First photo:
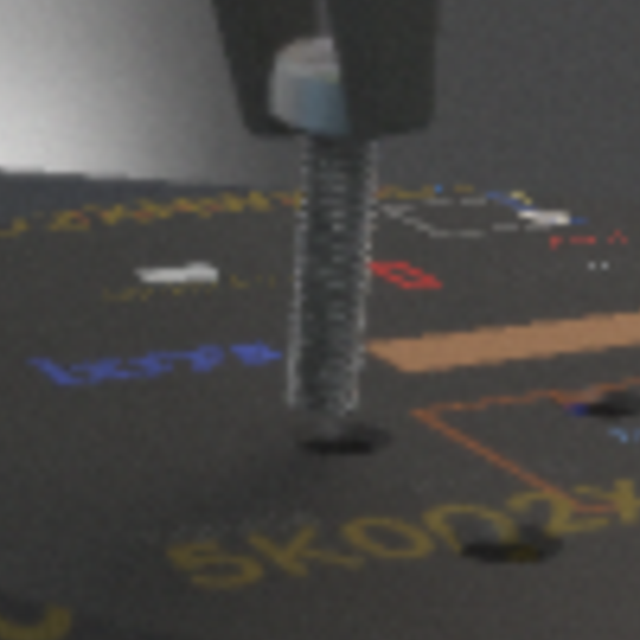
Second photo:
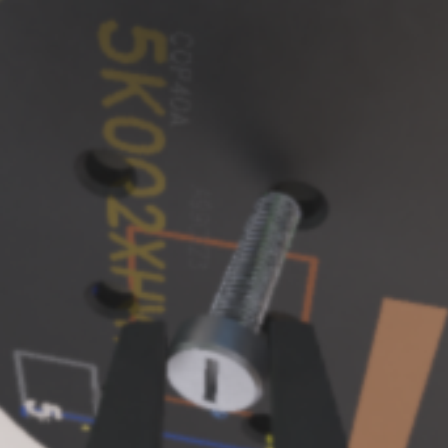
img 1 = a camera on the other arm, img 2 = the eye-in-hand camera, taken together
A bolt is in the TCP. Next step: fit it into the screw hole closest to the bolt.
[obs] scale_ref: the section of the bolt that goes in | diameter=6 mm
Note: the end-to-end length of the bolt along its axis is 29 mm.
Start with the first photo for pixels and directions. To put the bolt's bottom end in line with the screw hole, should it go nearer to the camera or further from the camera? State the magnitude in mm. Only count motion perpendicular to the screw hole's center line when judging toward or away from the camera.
further, 3.0 mm

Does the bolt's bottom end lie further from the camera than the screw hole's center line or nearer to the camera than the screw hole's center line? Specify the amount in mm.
nearer, 3.0 mm

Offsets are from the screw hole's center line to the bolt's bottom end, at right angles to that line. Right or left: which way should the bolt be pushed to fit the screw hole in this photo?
It should be pushed to the right.

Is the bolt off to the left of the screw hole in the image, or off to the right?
It's off to the left.

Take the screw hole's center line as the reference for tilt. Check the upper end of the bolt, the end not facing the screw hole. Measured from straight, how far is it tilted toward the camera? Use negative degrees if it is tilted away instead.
5°

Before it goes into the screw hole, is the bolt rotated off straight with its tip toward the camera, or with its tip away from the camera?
It's rotated with its tip away from the camera.
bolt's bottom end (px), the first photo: (321, 403)
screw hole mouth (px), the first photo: (338, 437)
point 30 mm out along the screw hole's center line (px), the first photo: (352, 76)
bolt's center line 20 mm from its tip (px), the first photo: (340, 166)
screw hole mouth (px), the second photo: (295, 206)
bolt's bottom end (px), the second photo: (278, 208)
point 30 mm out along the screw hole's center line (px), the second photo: (256, 386)
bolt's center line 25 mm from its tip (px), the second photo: (221, 355)
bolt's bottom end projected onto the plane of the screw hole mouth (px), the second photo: (283, 188)
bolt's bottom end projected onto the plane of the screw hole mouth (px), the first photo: (319, 448)
